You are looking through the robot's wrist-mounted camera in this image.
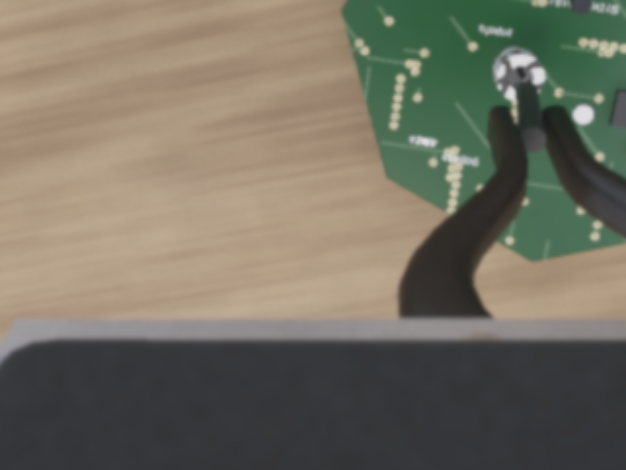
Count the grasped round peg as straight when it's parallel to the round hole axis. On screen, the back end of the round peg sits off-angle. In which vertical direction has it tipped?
Down

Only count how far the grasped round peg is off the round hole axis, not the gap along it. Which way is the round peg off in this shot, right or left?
It's off to the left.

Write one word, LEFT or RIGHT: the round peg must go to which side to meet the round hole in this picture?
RIGHT

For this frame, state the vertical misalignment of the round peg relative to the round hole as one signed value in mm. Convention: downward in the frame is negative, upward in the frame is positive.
+0.9 mm

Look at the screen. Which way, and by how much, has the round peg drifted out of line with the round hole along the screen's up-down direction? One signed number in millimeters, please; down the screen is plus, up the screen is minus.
-0.9 mm

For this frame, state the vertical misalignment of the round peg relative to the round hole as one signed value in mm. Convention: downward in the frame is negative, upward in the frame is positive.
+0.9 mm

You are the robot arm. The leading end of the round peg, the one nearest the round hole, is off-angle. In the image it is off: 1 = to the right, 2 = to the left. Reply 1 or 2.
1

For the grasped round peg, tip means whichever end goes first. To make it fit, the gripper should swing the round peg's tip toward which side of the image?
Left
